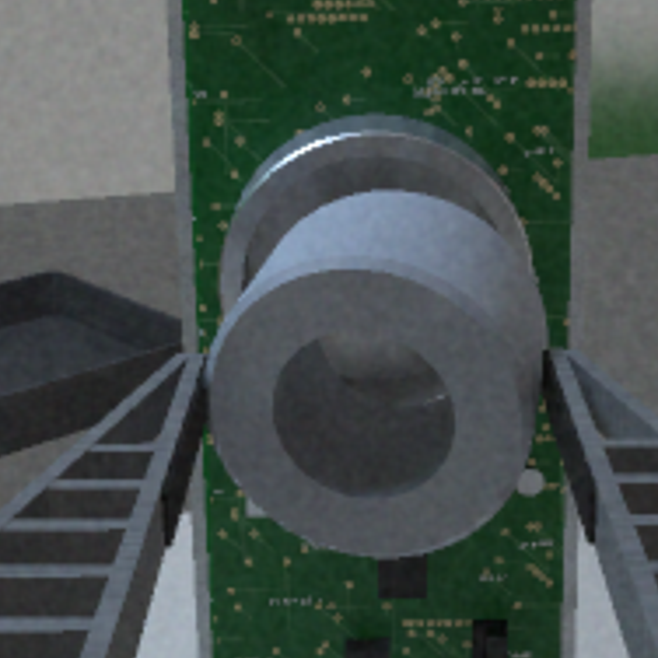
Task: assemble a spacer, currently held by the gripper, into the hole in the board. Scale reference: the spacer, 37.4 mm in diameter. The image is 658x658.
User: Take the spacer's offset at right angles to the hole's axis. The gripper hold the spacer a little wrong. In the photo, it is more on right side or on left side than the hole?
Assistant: Right side
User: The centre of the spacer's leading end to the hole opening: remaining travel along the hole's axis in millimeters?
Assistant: 22 mm
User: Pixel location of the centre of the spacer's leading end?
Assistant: (398, 331)
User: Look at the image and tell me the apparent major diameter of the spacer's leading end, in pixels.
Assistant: 297 px
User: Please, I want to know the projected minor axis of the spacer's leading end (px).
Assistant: 266 px
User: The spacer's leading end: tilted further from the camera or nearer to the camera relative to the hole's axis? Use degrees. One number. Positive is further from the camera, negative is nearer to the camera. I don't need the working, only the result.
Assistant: -4.2
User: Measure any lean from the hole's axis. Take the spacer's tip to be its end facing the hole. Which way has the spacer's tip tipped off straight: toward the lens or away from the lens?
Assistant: Toward the lens, by 4.2°.
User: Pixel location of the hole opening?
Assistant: (375, 286)
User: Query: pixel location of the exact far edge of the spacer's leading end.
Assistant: (404, 463)
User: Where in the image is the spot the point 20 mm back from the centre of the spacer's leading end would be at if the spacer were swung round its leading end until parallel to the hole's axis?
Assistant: (401, 391)
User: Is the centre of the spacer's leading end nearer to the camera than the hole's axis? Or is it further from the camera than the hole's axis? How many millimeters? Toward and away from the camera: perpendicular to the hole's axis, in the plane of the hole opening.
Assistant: nearer, 1 mm
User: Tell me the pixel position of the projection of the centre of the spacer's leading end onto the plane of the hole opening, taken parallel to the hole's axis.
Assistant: (394, 279)
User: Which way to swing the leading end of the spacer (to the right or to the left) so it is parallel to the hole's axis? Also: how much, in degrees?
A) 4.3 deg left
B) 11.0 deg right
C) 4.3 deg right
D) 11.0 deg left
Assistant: D
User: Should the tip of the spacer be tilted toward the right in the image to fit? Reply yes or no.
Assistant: no
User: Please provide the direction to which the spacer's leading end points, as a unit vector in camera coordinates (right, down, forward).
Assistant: [0.21, -0.32, 0.92]
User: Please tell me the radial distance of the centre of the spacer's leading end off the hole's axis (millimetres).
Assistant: 3 mm
